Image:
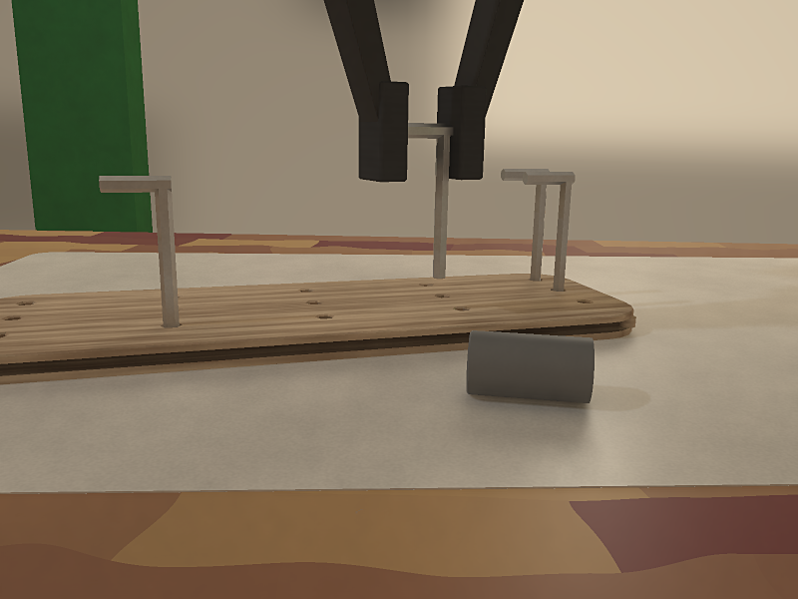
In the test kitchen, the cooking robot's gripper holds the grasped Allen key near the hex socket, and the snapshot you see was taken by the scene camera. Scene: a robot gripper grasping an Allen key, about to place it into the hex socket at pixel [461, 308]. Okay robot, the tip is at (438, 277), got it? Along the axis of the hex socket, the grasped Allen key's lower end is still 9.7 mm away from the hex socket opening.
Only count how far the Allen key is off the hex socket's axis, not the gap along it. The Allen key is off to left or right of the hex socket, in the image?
Left
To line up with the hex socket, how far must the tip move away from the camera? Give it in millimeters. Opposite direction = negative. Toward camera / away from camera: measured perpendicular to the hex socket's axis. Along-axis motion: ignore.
1
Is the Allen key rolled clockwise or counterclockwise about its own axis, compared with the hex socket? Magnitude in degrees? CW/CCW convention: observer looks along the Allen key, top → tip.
Unclear from this view: somewhere between 2.0° counterclockwise and 35.0° counterclockwise. I'd look again from closer, or from another side.
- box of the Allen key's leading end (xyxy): [432, 276, 445, 279]
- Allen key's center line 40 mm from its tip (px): (443, 145)
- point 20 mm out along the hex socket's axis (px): (464, 245)
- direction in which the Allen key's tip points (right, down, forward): [-0.02, 0.97, 0.24]
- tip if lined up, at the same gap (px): (463, 278)
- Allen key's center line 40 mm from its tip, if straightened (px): (443, 145)
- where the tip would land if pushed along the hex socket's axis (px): (437, 308)
